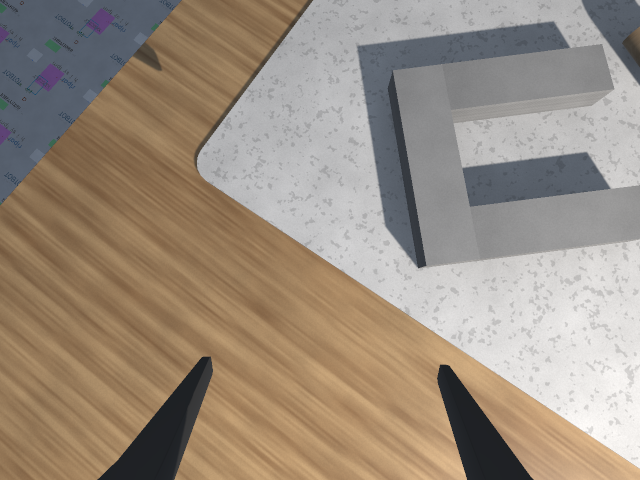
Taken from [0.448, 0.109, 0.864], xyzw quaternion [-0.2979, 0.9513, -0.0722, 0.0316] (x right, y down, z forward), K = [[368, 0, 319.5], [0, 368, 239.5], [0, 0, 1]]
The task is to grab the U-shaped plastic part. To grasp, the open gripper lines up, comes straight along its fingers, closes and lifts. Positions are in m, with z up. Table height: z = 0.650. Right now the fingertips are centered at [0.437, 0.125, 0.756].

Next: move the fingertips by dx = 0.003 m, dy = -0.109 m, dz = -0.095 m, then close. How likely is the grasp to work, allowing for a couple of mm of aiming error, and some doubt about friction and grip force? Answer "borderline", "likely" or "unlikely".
likely

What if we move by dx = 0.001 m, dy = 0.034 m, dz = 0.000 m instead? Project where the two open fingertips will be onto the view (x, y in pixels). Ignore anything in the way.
[132, 468] and [366, 477]
